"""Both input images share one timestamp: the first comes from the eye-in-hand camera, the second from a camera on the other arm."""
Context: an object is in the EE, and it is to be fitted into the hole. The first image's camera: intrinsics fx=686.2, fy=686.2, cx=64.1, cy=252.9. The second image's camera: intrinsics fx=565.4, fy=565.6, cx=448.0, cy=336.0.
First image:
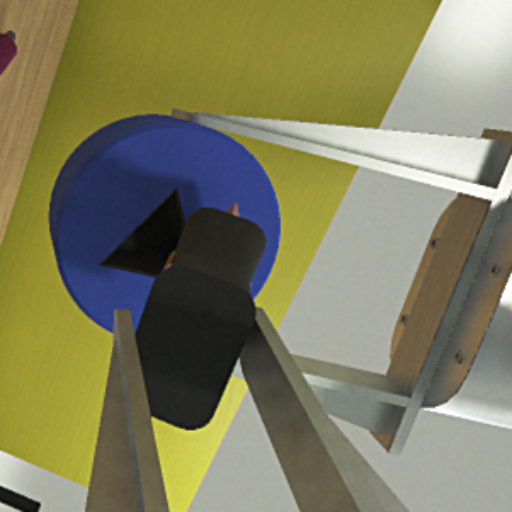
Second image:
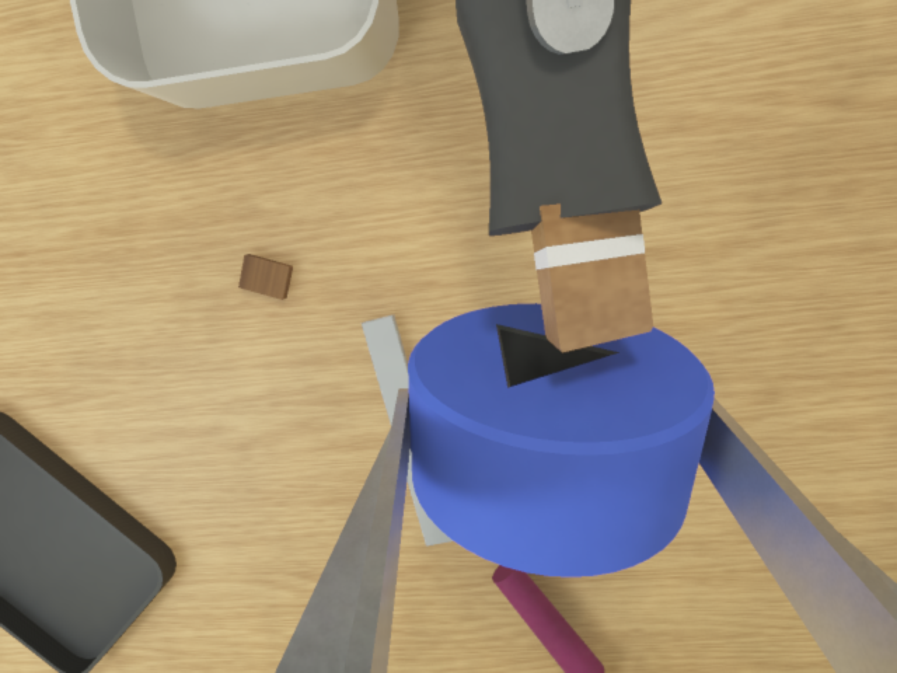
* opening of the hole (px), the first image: (159, 247)
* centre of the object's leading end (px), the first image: (219, 245)
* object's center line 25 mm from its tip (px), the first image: (211, 270)
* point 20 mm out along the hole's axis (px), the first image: (172, 263)
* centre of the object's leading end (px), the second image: (586, 340)
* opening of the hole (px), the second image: (540, 352)
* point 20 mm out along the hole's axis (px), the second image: (546, 283)
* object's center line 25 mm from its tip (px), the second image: (572, 236)
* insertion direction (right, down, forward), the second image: [0.00, 0.90, 0.44]
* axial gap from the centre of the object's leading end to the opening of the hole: 12 mm
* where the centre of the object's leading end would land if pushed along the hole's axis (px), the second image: (581, 382)
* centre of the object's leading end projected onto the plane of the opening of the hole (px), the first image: (209, 236)
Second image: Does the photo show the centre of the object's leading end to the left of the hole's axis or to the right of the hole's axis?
right
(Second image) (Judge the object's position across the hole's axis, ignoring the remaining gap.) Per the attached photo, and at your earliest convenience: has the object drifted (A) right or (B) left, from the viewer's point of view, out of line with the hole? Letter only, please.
A
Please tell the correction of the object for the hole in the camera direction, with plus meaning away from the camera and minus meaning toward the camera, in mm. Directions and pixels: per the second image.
+14 mm
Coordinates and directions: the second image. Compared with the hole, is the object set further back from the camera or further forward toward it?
Further forward
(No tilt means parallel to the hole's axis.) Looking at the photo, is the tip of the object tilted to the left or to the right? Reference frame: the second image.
To the right.
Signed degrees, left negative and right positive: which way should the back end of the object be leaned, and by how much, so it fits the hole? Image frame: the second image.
+13°
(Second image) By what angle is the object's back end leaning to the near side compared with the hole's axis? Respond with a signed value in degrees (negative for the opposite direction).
-18
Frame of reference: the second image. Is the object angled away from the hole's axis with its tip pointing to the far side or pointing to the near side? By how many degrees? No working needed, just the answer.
18° to the near side
